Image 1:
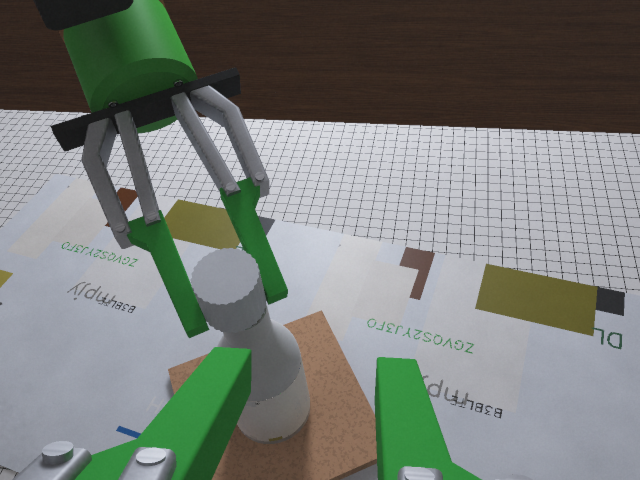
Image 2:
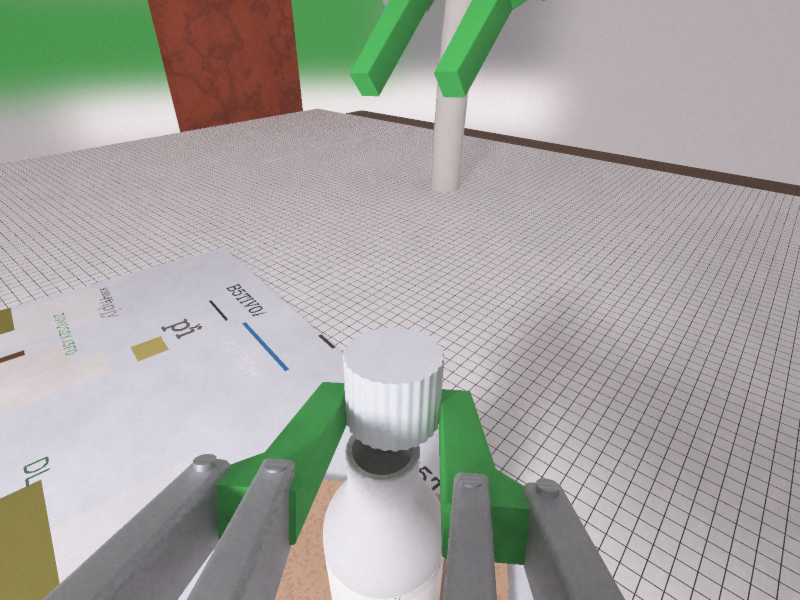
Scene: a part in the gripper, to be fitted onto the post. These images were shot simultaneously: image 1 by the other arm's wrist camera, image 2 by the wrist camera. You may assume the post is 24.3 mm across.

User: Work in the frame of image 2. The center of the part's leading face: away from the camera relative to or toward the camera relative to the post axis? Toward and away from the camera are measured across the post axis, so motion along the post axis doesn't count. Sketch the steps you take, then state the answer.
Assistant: Image 2: lower end at [392, 416], post at [382, 448]
Image 1: lower end at [234, 304], post at [241, 309]
Let g be the gap along the axis, d the offset away from image 2's camera, and s the offset to the right in image 2
s ≈ 3.5 mm
In image 2 it looks 9.7 mm out along the axis: 0.63 g + 0.78 d - 0.01 s = 9.7
In image 1 it looks 3.1 mm out along the axis: 0.62 g - 0.76 d - 0.17 s = 3.1
Solving: g = 10.7 mm, d = 3.9 mm
So: away
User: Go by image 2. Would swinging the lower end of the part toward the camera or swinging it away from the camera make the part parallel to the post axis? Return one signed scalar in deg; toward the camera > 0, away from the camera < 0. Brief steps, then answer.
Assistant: If it were straight, the part would be seen about 43° from end-on
It's seen about 48° from end-on
Its rear end leans 48 - 43 = 5° away from the camera, so its lower end points toward the camera
So: -5
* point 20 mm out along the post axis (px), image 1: [233, 283]
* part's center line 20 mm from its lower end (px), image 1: [226, 280]
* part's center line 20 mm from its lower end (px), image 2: [393, 364]
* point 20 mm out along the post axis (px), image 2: [381, 404]
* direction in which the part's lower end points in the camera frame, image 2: [-0.02, 0.89, 0.46]
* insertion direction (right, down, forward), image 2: [0.00, 0.84, 0.54]
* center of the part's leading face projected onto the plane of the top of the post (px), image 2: [393, 438]
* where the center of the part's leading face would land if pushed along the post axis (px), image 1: [238, 318]
